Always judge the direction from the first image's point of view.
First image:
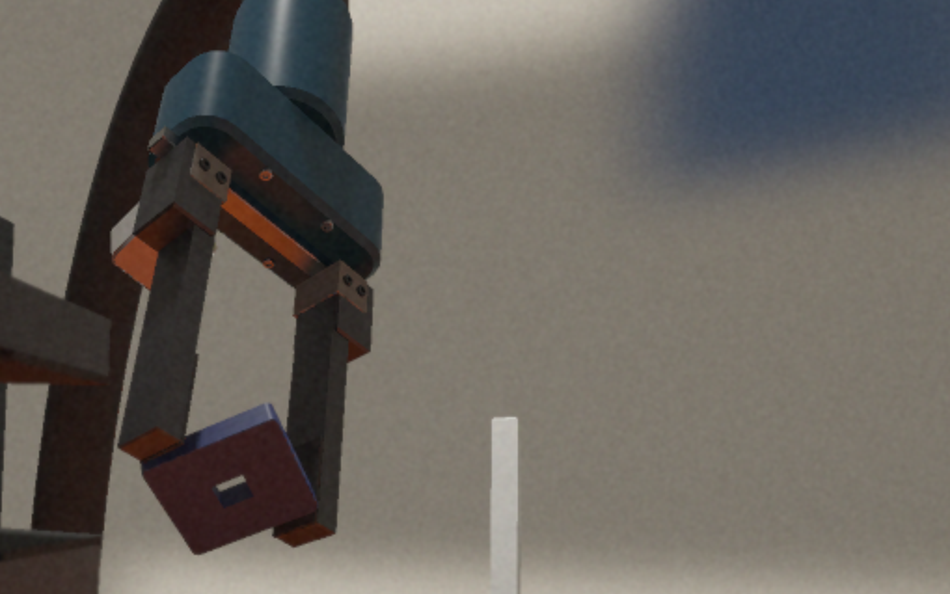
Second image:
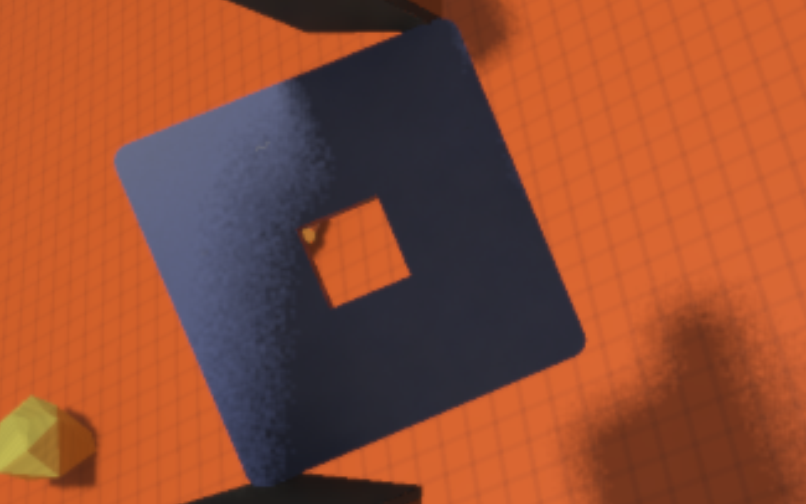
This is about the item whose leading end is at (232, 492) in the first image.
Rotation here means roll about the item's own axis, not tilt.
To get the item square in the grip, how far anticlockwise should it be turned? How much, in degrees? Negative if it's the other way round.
25
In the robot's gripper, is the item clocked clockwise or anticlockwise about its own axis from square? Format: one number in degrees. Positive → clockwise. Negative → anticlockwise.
25
